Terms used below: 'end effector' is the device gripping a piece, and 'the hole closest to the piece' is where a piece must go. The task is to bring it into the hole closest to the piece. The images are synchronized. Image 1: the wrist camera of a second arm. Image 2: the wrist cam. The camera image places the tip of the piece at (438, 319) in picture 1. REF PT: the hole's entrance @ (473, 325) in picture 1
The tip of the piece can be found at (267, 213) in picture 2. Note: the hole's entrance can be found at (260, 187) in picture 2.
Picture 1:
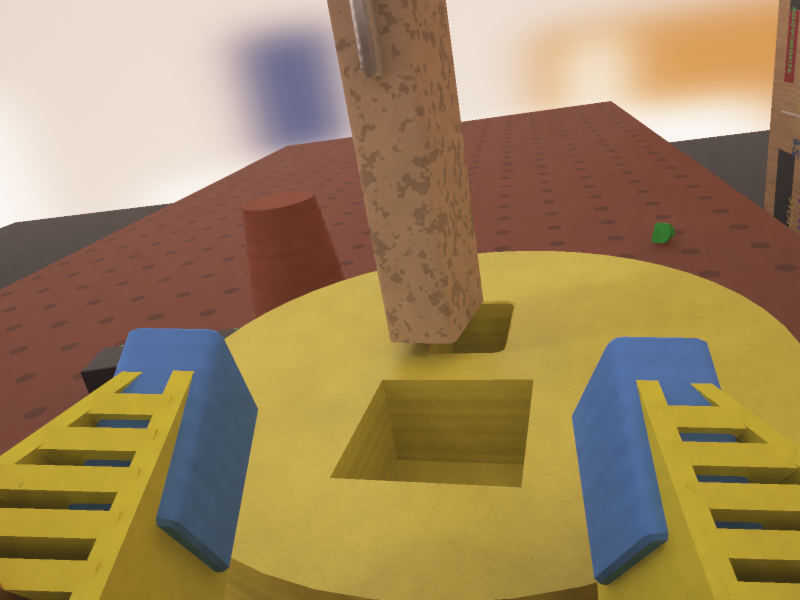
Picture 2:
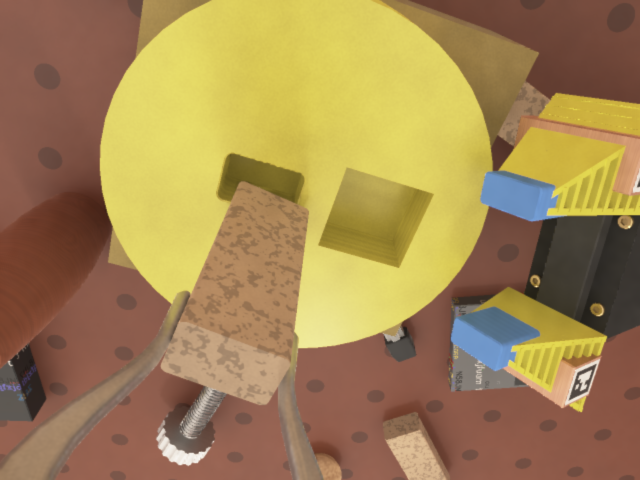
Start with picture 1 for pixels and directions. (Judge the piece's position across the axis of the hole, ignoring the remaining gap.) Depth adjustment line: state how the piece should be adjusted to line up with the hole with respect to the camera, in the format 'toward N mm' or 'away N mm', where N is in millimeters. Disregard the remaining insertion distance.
away 3 mm

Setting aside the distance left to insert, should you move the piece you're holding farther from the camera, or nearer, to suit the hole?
Farther

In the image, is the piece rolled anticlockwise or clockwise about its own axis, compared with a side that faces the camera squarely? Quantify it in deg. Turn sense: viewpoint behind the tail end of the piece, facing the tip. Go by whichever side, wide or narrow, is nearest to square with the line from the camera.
Clockwise, 22°

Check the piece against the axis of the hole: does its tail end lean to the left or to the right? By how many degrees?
Left, 1°

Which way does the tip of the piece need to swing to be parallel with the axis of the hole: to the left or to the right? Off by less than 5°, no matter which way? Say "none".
none

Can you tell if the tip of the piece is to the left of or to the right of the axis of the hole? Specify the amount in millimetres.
Left, 8 mm

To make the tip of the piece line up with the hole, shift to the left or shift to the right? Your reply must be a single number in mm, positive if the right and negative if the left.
8

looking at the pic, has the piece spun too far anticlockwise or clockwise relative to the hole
clockwise

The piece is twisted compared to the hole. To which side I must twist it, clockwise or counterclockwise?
Counterclockwise

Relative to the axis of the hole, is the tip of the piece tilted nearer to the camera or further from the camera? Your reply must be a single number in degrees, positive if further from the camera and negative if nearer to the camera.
-2

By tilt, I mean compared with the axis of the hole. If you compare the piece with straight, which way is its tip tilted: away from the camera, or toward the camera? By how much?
Toward the camera, 2 degrees
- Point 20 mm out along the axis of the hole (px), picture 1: (464, 251)
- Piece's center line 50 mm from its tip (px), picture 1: (407, 114)
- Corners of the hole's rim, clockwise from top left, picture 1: (448, 303), (514, 301), (503, 351), (426, 352)
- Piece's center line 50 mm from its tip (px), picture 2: (244, 296)
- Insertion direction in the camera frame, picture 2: [0.01, -0.49, 0.87]
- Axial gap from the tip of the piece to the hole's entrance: 4 mm
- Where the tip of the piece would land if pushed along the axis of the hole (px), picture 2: (268, 208)
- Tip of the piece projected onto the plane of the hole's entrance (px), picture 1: (441, 334)

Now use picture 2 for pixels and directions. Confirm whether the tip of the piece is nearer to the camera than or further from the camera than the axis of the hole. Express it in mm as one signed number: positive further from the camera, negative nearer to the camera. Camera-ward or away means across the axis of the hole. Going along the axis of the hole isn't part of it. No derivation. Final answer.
8

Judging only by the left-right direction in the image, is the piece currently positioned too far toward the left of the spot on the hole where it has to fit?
No

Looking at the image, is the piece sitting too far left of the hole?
No
